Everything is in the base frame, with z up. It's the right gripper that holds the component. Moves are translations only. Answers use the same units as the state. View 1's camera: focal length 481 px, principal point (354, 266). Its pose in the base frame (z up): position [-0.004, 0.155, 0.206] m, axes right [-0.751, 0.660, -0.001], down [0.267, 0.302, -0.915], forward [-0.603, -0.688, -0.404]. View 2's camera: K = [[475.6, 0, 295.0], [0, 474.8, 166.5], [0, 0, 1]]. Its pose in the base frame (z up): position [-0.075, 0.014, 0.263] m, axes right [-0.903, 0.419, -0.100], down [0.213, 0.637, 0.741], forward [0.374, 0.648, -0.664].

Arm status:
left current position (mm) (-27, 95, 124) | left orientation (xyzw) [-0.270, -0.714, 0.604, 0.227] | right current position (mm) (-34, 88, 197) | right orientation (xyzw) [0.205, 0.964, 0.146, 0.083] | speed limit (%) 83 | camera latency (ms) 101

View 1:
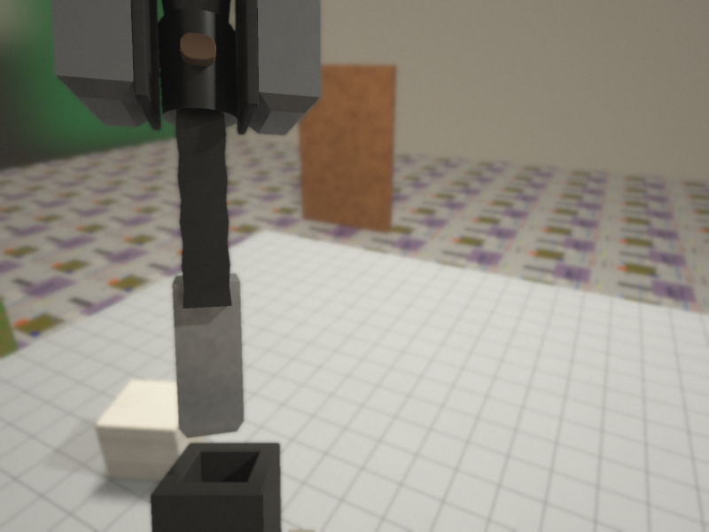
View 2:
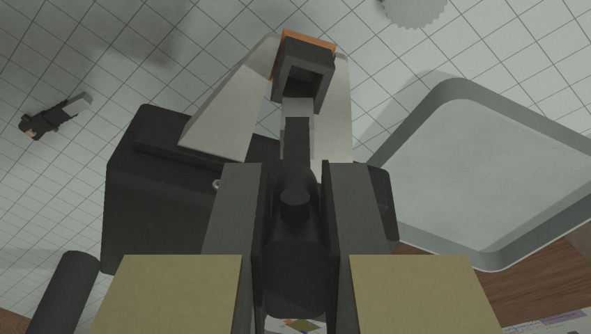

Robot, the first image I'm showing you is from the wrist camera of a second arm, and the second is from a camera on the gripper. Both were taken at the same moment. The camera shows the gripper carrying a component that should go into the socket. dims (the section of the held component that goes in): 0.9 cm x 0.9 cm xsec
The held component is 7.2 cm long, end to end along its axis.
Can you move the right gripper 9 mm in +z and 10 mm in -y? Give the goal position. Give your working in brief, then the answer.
Now at (-34, 88, 197)
Move by (0, -10, 9)
x: -34 + 0 = -34
y: 88 - 10 = 78
z: 197 + 9 = 206
Answer: (-34, 78, 206)
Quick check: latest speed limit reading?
83%
